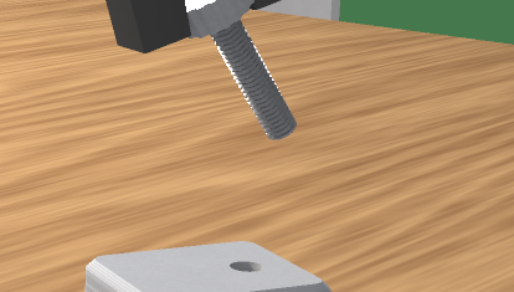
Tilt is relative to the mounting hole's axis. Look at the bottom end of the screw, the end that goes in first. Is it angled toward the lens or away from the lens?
away
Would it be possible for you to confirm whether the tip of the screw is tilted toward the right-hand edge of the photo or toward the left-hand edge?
It is tilted toward the right-hand edge.
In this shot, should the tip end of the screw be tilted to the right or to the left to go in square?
It should be tilted to the left.
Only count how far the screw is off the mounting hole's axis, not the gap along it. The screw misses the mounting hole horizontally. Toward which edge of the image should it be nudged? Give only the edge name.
left
